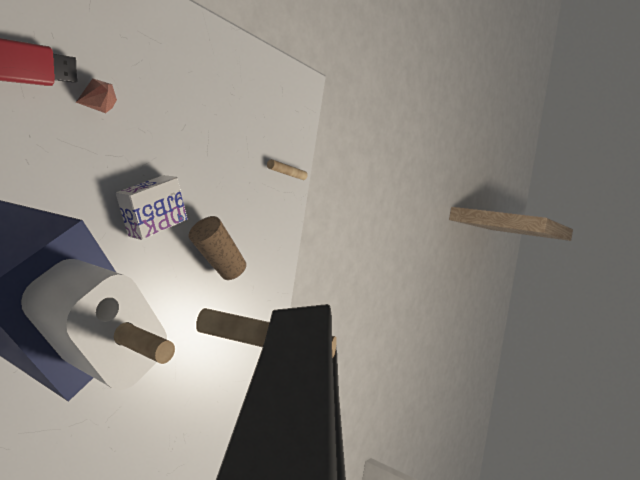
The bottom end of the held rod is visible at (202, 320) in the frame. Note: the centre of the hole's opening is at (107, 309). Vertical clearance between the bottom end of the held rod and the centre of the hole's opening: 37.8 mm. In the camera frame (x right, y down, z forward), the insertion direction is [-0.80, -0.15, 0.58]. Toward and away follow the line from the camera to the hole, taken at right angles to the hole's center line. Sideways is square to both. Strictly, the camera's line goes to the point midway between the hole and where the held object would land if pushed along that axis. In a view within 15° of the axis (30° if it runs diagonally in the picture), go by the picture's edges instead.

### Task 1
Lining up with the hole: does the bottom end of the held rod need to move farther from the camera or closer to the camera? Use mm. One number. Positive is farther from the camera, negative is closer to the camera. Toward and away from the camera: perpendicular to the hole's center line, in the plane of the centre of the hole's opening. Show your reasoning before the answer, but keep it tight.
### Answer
Tip at (202, 320), hole at (107, 309)
Gap along the axis ≈ 37.8 mm
Pushed straight in, it lands at (131, 294)
Its miss has a component of 14.7 px farther from the camera
Scale that way ≈ 2.47 px/mm
Offset = 14.7 / 2.47 = 6.0 mm
So: -6.0
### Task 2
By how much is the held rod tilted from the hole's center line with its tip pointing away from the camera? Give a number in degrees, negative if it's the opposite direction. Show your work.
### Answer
If it were straight, the held rod would be seen about 44° from end-on
It's seen about 64° from end-on
Its rear end leans 64 - 44 = 20° farther from the camera, so its tip points closer to the camera
So: -20
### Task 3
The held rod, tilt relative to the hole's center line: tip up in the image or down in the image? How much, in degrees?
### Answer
7° down
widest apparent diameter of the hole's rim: 26 px
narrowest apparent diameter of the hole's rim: 21 px
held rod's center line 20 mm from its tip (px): (262, 333)
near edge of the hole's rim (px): (97, 305)
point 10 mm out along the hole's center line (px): (124, 316)
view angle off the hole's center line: 35°
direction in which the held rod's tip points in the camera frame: [-0.95, -0.16, 0.26]
